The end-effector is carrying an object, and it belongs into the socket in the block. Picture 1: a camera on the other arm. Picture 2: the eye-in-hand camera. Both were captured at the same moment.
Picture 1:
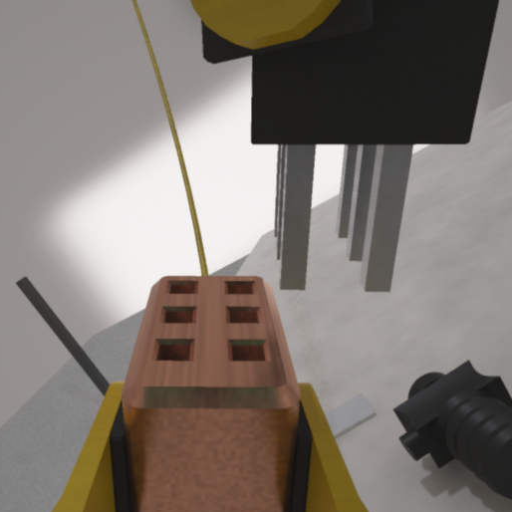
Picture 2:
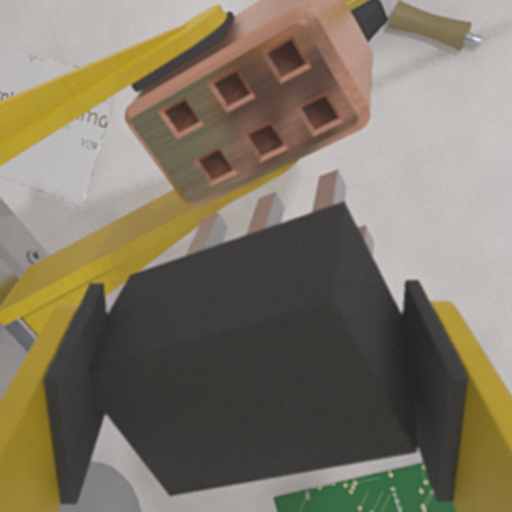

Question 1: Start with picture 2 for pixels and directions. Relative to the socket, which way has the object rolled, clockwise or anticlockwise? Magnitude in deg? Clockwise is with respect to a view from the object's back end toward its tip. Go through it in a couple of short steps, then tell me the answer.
Across its tip, its midline runs from (222, 250) to (356, 205)
Matched to the socket, that would run from (225, 255) to (353, 200)
So it's rolled about 5° clockwise
So: 5 deg clockwise
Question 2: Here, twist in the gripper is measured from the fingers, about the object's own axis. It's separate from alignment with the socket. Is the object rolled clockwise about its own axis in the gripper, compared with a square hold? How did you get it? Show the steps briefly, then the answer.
Across its tip, its midline runs from (222, 250) to (356, 205)
Square in the fingers, that would run from (213, 222) to (362, 236)
So it's rolled about 27° anticlockwise
So: No
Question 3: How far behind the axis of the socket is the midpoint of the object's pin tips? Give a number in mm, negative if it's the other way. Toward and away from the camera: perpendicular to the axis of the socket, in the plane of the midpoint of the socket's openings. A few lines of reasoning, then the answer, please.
Picture 2: tip at (286, 229), socket at (248, 116)
Picture 1: tip at (322, 256), socket at (211, 314)
Let g be the gap along the axis, d the offset away from picture 2's camera, and s the offset to the right in picture 2
s ≈ 13.2 mm
In picture 2 it looks 15.8 mm out along the axis: 0.44 g + 0.89 d - 0.11 s = 15.8
In picture 1 it looks 9.9 mm out along the axis: 0.88 g - 0.35 d + 0.31 s = 9.9
Solving: g = 12.0 mm, d = 13.5 mm
So: 13.5
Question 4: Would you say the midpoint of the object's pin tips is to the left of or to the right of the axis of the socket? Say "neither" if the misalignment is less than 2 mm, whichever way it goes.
Right
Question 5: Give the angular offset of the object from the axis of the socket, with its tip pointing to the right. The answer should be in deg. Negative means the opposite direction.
1
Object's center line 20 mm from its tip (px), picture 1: (333, 133)
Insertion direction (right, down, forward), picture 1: [-0.01, 0.90, 0.43]
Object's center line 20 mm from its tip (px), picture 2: (268, 298)
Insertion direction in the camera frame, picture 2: [0.18, -0.48, 0.86]
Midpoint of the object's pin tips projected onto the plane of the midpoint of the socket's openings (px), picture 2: (294, 196)
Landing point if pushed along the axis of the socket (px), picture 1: (315, 318)
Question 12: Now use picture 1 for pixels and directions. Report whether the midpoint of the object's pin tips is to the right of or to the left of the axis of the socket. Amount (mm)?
18.9 mm right
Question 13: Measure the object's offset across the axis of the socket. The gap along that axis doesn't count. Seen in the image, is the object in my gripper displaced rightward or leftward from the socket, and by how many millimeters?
Rightward, 18.9 mm
